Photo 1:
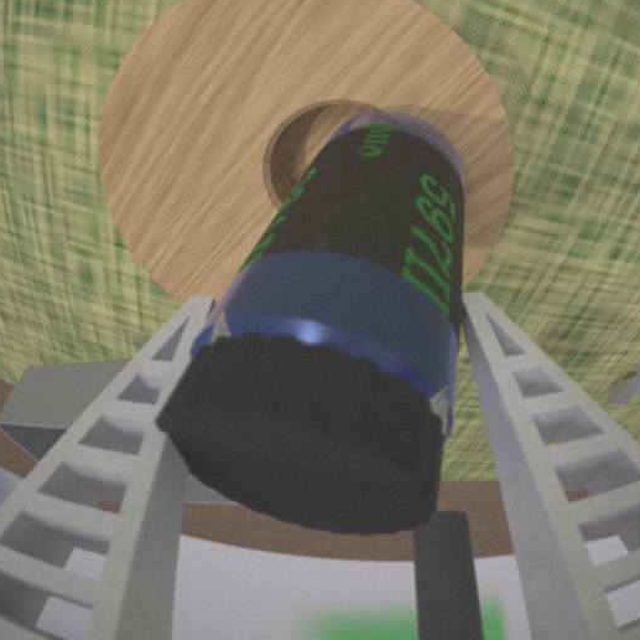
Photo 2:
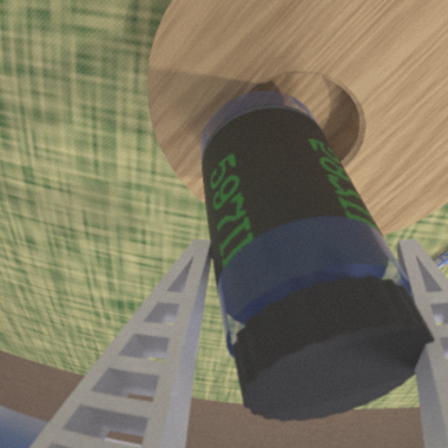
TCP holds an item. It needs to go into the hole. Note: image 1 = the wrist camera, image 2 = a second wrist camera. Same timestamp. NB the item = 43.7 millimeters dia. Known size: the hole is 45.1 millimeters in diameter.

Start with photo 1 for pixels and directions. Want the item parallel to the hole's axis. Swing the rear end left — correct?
no

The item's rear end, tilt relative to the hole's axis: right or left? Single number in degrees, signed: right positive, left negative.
-12

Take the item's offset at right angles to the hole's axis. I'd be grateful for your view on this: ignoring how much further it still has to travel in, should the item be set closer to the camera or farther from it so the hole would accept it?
farther

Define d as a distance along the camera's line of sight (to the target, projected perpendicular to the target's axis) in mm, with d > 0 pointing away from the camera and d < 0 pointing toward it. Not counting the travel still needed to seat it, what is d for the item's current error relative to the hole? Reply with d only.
-1
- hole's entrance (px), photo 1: (341, 176)
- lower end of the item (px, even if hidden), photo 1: (390, 178)
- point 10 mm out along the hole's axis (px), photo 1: (340, 192)
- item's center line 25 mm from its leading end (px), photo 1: (375, 225)
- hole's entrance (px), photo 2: (300, 131)
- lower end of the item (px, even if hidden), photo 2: (259, 143)
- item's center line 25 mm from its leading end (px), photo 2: (273, 185)
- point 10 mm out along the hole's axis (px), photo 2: (301, 146)
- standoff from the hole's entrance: 4 mm
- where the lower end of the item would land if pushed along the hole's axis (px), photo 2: (260, 136)
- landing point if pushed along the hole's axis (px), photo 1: (389, 171)

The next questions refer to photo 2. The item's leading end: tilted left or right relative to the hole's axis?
left

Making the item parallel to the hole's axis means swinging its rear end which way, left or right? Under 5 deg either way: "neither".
left
